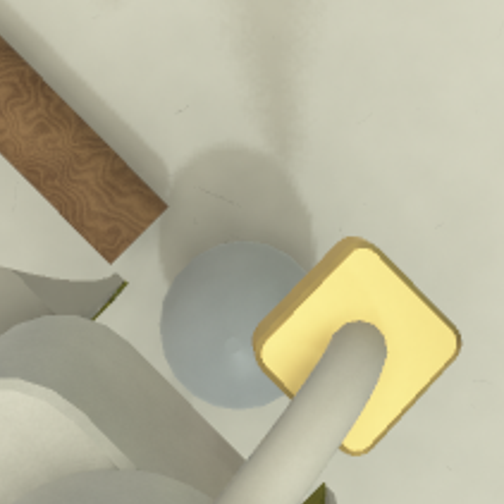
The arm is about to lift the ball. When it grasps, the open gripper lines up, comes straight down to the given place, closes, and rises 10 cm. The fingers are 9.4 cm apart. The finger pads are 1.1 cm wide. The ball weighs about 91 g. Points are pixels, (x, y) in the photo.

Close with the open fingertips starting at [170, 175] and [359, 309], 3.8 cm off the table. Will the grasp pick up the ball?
No.
